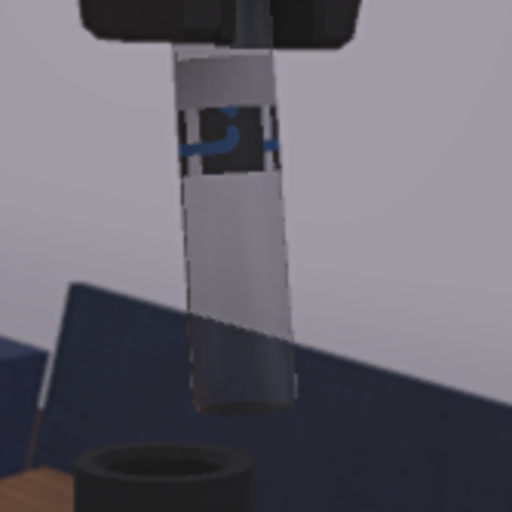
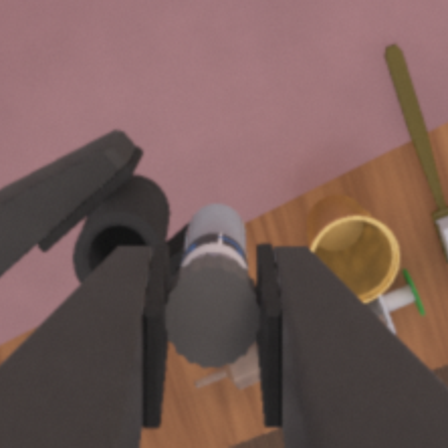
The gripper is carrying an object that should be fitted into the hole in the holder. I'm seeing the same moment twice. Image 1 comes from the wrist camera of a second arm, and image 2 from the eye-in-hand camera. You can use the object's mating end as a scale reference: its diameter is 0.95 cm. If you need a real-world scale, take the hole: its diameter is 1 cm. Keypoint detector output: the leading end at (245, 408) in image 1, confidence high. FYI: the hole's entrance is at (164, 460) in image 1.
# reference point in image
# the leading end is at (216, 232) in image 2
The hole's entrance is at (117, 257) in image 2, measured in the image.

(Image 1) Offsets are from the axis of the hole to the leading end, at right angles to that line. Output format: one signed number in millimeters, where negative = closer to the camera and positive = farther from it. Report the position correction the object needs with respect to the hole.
-15
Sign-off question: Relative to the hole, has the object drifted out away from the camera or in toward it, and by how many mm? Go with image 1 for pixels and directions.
Out away from the camera, 15 mm
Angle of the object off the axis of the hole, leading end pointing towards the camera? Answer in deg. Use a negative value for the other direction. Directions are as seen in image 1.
2
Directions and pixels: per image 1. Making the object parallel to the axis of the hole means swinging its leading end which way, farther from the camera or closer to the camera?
farther
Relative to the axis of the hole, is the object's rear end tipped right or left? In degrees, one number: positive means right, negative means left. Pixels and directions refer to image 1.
-3
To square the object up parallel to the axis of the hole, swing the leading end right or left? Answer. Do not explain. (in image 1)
left
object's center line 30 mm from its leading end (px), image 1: (224, 79)
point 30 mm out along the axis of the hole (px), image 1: (163, 91)
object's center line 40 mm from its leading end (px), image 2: (212, 308)
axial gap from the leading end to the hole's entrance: 1 mm
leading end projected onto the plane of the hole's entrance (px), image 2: (216, 229)
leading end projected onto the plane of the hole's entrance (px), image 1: (245, 424)
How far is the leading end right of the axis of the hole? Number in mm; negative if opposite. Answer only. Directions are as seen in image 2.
15
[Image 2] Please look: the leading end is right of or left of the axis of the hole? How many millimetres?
right, 15 mm
